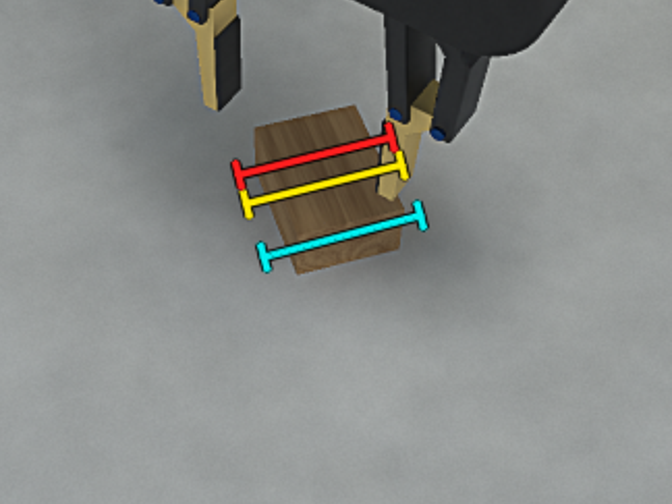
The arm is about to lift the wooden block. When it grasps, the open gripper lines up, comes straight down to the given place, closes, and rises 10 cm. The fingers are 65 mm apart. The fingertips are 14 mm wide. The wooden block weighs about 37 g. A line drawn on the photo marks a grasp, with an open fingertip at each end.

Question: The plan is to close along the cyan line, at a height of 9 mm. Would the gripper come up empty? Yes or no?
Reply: No
